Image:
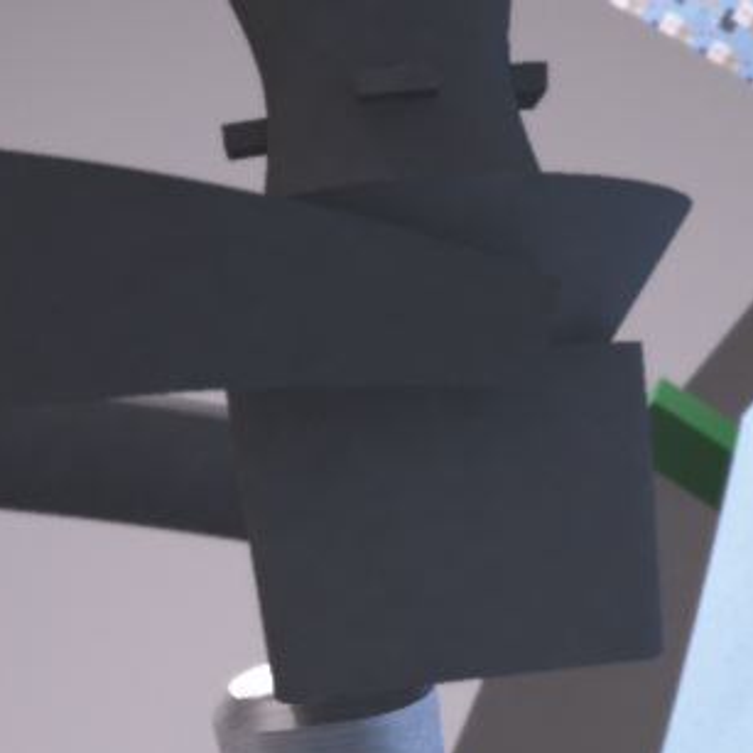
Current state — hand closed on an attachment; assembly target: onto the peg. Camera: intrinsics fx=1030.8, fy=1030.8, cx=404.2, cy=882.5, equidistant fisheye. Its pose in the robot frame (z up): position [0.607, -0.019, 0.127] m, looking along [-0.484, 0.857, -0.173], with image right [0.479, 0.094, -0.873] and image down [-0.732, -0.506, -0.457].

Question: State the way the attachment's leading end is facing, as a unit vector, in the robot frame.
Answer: [-0.81, -0.05, -0.59]

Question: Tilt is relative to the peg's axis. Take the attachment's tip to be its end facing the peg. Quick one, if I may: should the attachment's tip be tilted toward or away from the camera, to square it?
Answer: Away

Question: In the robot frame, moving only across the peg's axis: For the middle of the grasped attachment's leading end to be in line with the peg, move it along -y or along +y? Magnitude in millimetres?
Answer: -y, 1.8 mm

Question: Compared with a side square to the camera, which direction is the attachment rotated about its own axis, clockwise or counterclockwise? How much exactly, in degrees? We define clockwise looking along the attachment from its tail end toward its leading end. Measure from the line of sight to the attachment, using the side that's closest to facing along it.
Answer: Counterclockwise, 5 degrees

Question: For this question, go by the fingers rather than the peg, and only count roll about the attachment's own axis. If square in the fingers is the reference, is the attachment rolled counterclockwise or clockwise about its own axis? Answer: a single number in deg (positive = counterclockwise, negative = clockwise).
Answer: 0

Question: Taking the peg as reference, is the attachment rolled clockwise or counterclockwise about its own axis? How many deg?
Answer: Counterclockwise, 2 degrees

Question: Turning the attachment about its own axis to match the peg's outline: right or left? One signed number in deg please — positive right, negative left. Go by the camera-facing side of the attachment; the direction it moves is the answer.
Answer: -2

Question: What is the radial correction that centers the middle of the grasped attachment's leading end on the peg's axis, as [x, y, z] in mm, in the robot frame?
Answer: [-7.0, -1.8, 9.8]

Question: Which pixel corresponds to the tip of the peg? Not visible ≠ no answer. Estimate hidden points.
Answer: (319, 674)

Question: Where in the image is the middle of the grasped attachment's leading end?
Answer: (455, 642)

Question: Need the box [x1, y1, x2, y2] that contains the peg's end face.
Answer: [230, 650, 409, 699]

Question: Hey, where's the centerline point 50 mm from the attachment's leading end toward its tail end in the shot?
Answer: (385, 76)

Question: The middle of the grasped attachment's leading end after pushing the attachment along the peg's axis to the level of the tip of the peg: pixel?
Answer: (457, 655)
